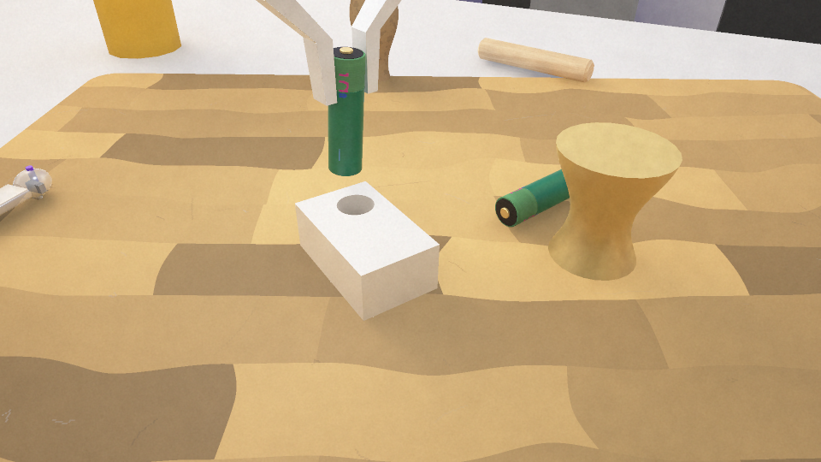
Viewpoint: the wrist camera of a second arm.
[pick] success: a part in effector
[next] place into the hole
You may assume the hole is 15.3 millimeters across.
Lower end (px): [345, 168]
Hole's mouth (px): [355, 204]
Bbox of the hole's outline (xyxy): [336, 194, 374, 215]
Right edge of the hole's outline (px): [374, 203]
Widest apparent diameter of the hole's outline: 38 px
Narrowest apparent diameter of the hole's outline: 20 px
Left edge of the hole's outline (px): [336, 205]
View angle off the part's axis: 60°
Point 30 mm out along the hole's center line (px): [351, 137]
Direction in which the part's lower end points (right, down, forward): [-0.08, 0.80, 0.60]
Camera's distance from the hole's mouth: 22.9 cm
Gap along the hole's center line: 5.7 mm
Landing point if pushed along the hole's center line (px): [346, 180]

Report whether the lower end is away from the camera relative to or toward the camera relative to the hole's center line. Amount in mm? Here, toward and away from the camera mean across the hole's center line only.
Away, 20.3 mm

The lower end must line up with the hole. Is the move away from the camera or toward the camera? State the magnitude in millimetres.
Toward, 20.3 mm

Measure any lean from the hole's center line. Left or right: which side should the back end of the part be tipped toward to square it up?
Left

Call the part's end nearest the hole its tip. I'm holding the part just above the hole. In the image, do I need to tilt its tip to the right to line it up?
Yes

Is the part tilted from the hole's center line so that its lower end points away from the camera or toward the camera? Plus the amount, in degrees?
Away, 2°

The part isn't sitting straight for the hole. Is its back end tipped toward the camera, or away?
Toward
